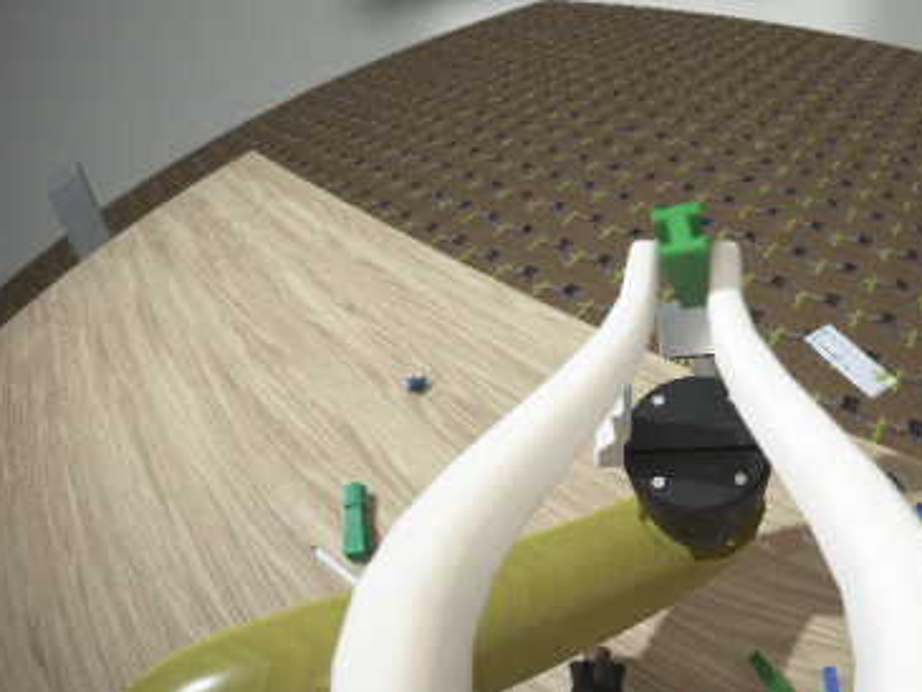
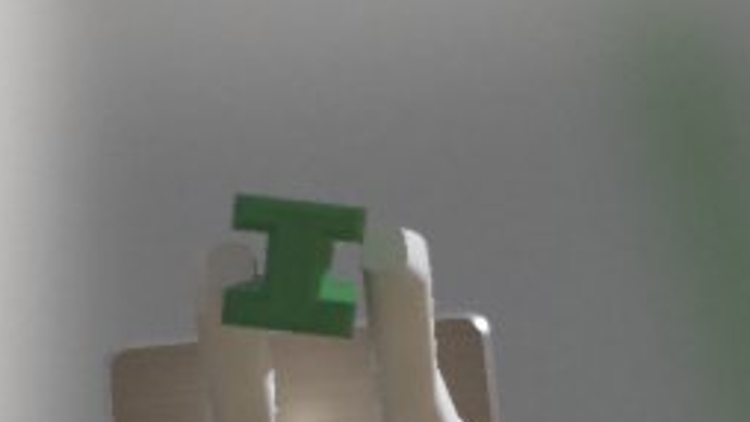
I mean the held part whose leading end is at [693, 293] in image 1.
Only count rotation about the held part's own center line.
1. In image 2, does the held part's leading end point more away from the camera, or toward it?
toward
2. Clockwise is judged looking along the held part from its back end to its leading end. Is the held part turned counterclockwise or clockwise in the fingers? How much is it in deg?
counterclockwise, 13 degrees
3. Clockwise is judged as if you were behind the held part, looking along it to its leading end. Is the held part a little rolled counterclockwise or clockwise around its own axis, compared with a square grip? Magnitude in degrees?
counterclockwise, 13 degrees
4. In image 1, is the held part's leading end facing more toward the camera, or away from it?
away
